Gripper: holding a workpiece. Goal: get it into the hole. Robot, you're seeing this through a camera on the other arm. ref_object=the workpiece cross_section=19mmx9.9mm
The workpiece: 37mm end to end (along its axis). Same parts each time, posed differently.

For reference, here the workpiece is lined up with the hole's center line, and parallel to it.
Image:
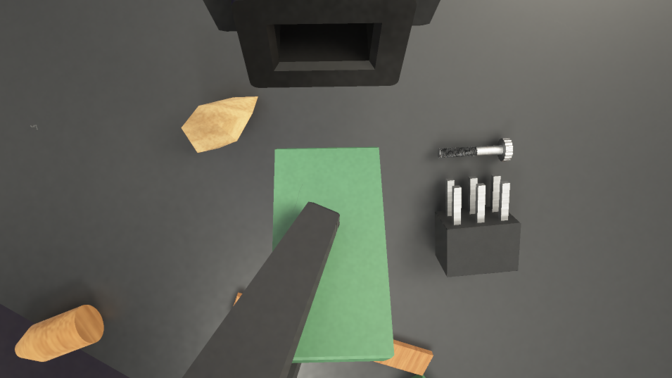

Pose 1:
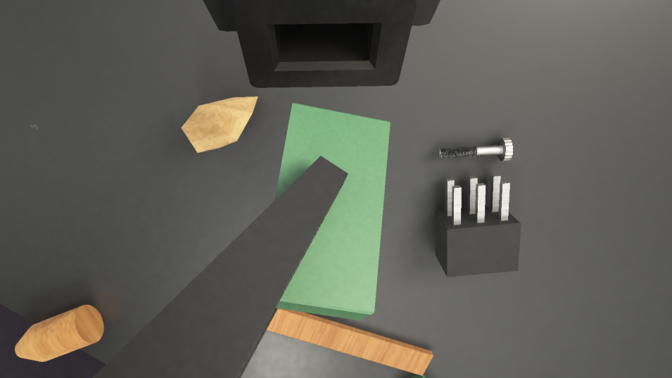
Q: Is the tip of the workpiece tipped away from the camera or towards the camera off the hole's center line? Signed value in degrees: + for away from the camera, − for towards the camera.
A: 0

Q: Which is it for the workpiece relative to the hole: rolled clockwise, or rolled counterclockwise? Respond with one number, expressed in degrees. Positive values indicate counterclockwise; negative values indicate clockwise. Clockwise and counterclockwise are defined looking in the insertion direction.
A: -9

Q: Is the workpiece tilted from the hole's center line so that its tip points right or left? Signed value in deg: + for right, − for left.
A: 8

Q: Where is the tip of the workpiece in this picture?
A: (337, 124)

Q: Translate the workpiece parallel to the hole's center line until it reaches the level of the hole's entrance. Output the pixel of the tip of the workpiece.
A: (334, 48)

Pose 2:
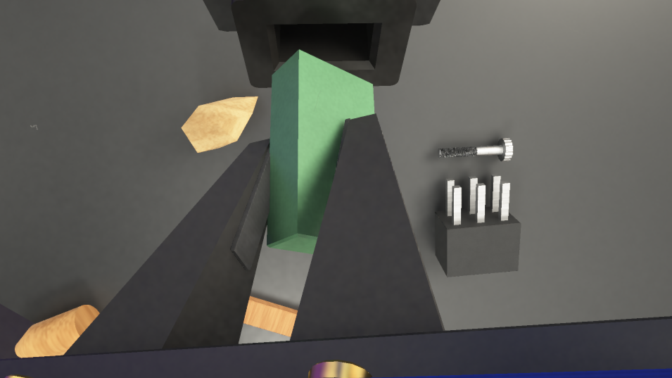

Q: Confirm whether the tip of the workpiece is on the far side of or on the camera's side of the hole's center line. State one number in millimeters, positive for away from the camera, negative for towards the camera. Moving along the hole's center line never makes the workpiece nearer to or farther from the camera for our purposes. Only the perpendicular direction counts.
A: 0.0

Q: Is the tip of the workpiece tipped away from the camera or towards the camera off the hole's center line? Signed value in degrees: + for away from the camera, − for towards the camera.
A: -3

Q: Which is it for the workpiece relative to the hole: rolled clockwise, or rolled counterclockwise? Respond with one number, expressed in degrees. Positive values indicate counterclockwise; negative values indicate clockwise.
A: -37

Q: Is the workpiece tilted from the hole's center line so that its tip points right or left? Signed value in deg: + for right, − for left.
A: 0

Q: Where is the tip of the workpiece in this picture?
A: (323, 78)

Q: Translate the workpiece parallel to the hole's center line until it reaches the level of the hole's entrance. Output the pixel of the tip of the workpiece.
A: (322, 48)
